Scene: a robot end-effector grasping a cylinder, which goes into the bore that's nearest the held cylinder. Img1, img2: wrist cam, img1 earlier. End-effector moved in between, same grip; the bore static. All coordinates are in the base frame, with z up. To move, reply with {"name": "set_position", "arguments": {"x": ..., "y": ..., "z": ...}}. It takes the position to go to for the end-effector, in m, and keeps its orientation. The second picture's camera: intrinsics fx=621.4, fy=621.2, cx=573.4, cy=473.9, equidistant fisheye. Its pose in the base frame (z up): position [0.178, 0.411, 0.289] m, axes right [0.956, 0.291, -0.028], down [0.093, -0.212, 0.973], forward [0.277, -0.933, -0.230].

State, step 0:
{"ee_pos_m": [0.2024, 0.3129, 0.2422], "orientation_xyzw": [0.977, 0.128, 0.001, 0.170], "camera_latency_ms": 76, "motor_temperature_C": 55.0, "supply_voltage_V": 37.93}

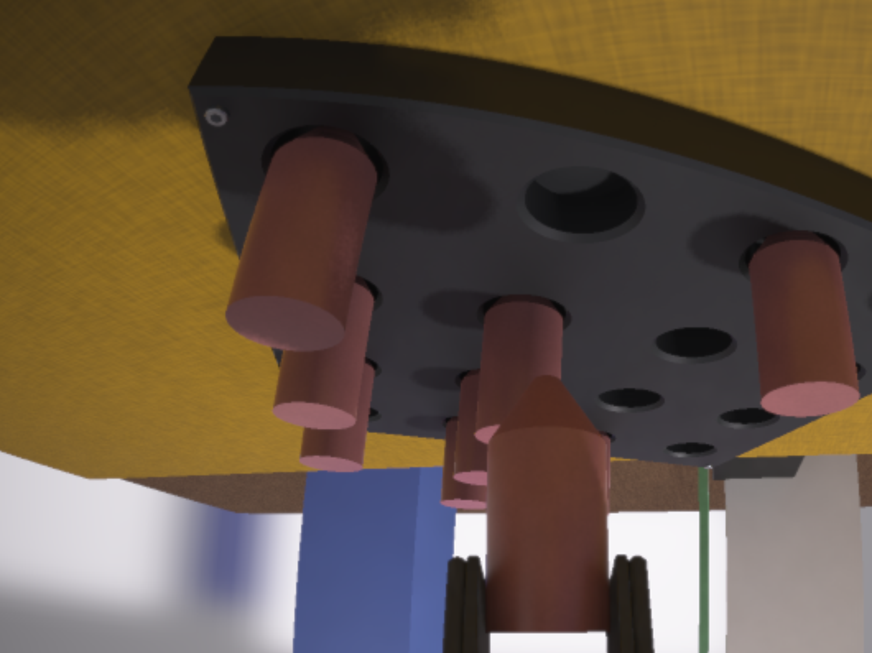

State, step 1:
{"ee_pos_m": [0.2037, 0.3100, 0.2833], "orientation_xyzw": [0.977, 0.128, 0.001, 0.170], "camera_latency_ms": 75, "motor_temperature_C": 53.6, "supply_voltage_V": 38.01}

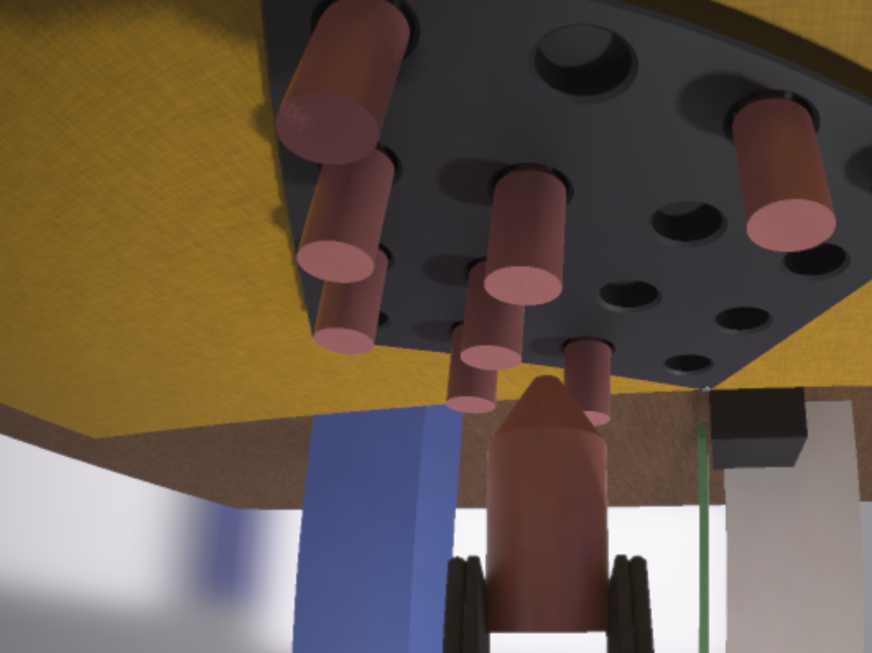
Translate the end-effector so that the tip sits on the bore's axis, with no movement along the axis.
{"name": "set_position", "arguments": {"x": 0.2057, "y": 0.3203, "z": 0.2833}}
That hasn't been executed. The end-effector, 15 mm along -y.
{"name": "set_position", "arguments": {"x": 0.2037, "y": 0.2950, "z": 0.2833}}
